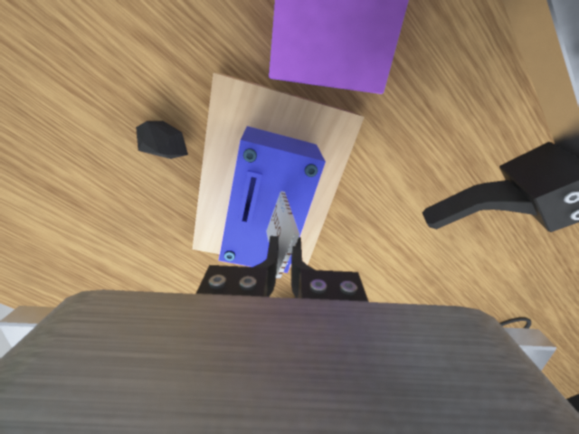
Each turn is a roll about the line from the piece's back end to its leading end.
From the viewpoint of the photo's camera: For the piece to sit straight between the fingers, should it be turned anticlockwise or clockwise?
anticlockwise
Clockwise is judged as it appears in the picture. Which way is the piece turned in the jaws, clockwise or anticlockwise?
clockwise
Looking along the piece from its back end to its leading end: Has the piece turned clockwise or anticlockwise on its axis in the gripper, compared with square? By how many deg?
clockwise, 16°
